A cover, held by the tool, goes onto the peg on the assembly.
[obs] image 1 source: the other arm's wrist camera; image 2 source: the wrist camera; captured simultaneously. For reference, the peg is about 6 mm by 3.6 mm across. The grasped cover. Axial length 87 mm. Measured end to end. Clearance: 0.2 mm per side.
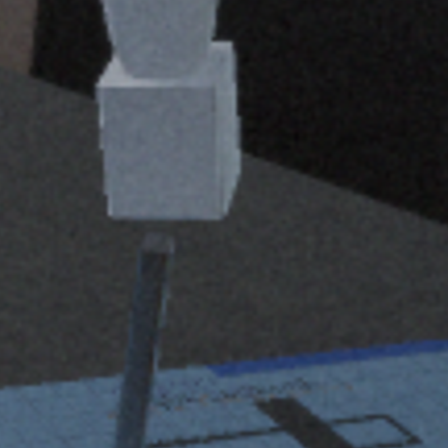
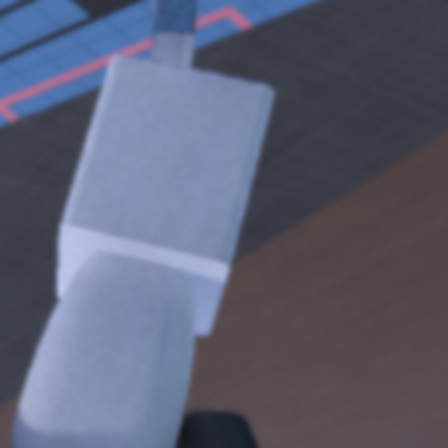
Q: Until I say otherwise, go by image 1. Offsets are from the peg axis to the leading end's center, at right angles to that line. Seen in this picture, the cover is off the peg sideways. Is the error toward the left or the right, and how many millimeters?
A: Toward the right, 1 mm
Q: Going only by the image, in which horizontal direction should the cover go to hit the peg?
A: Leftward
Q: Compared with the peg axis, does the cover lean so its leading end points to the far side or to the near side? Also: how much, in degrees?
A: 3 degrees to the far side
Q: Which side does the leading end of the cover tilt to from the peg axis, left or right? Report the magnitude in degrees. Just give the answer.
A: 11 degrees right
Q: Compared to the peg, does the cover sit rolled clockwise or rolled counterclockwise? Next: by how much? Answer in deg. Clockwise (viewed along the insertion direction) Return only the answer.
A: 1 degree clockwise
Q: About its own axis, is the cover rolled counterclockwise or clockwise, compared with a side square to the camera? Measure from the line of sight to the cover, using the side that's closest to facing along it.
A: clockwise
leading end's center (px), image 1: (176, 193)
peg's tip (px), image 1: (157, 242)
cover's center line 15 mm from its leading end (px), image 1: (167, 74)
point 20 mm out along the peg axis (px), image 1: (178, 84)
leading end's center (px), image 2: (184, 114)
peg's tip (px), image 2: (171, 54)
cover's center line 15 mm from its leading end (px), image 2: (141, 269)
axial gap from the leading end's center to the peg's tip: 7 mm
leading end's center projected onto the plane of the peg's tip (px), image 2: (187, 52)
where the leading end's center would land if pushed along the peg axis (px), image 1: (169, 244)
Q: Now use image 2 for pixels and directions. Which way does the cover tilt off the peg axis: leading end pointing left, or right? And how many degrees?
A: 11 degrees right
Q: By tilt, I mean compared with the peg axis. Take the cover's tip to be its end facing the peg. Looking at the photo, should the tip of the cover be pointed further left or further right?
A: It should be pointed further left.
